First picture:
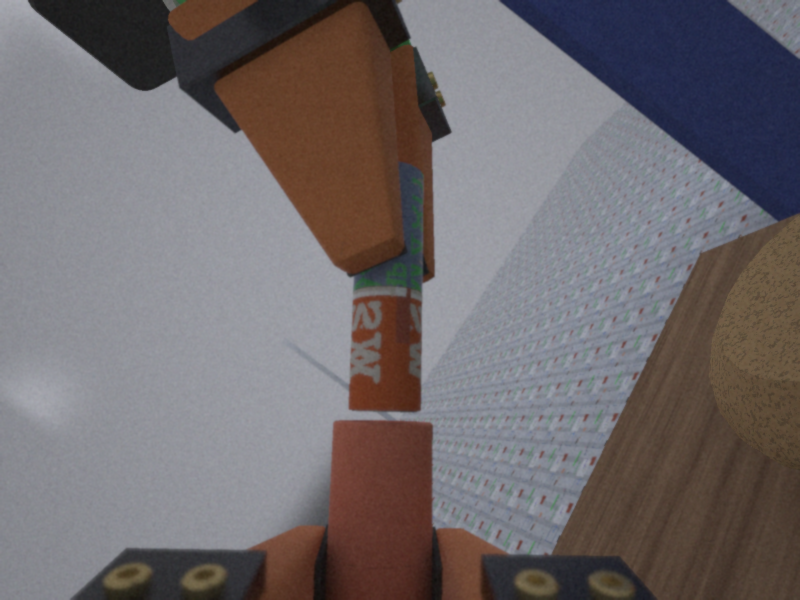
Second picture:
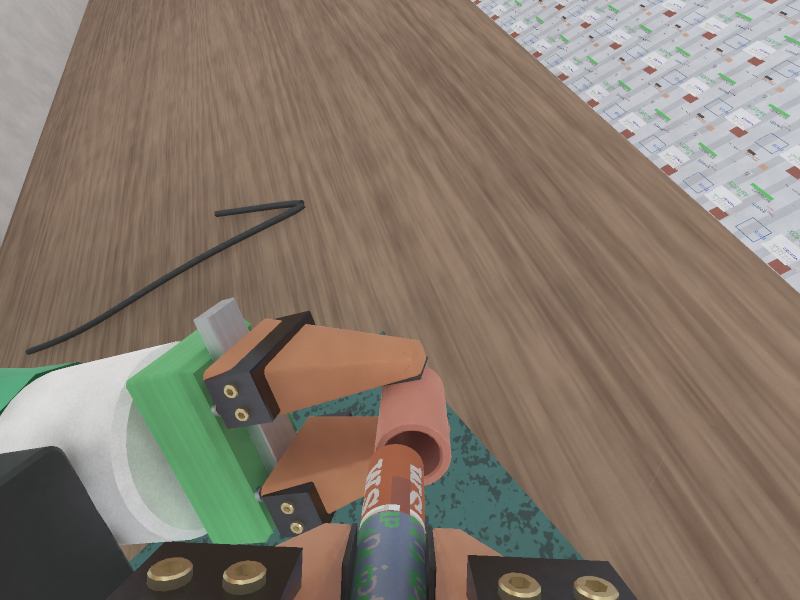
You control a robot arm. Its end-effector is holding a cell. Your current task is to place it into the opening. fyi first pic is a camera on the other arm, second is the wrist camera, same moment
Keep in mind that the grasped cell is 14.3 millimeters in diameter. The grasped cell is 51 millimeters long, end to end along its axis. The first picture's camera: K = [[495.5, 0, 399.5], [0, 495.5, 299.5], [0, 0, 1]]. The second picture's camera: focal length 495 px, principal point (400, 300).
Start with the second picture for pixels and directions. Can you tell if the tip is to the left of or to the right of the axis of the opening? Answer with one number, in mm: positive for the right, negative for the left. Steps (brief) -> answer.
Tip at (396, 466), opening at (412, 456)
Gap along the axis ≈ 2.0 mm
Pushed straight in, it lands at (396, 461)
Its miss has a component of 16.0 px to the left
Scale that way ≈ 3.82 px/mm
Offset = 16.0 / 3.82 = 4.2 mm
So: -4.2
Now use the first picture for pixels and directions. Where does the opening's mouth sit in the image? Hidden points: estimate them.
(383, 421)
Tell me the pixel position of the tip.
(384, 411)
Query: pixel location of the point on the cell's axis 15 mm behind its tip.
(386, 335)
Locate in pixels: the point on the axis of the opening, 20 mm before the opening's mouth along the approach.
(385, 324)
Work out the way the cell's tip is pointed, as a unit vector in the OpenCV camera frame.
[-0.02, 0.98, -0.21]
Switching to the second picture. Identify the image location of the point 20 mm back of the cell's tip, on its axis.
(392, 524)
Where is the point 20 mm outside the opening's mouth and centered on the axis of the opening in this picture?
(412, 512)
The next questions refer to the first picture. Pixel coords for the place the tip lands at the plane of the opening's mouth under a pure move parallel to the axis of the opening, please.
(384, 422)
